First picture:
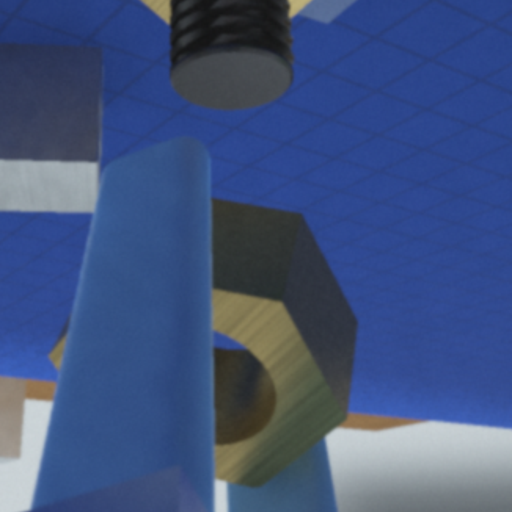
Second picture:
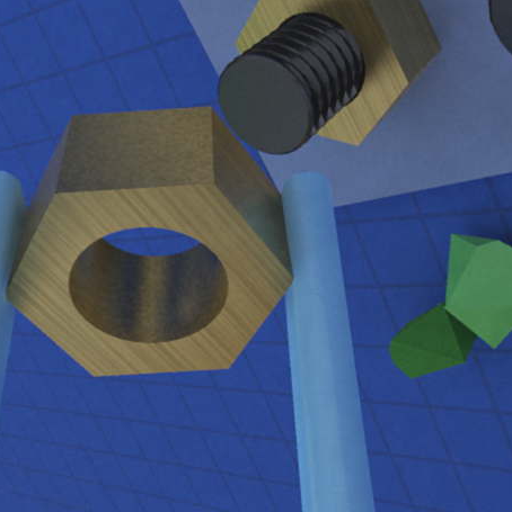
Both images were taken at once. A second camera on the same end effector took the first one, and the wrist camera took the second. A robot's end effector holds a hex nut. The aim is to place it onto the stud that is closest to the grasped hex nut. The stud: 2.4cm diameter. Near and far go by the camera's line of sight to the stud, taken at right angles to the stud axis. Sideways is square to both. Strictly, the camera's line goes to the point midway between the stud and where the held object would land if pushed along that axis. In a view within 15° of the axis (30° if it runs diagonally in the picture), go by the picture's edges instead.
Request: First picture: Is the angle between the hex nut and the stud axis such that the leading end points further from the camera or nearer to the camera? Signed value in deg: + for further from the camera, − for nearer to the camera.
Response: 33

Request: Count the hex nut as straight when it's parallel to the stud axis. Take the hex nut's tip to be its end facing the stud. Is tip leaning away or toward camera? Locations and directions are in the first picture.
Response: away

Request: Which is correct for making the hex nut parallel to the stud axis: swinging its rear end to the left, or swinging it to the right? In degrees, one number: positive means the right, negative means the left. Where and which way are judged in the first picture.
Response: 13

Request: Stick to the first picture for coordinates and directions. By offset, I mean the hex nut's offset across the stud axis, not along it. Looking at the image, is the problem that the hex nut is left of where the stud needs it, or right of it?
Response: It's left of it.

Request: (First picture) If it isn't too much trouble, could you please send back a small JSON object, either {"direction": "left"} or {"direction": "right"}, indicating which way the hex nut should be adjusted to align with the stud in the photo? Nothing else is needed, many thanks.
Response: {"direction": "right"}

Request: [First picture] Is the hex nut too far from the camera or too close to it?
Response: Too close to the camera, by 1.6 mm.
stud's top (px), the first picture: (232, 82)
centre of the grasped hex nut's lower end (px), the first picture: (222, 294)
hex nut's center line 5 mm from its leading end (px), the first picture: (216, 314)
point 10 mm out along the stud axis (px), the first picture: (234, 130)
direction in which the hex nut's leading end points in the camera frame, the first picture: [0.22, -0.50, 0.84]
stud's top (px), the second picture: (262, 107)
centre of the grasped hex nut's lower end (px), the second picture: (153, 203)
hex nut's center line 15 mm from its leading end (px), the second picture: (150, 263)
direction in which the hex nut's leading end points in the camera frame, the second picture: [-0.02, -0.56, 0.83]
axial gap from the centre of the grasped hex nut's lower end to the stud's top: 40.8 mm
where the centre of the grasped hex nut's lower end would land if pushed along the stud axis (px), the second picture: (273, 103)
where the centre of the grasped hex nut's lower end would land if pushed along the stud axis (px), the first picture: (216, 79)
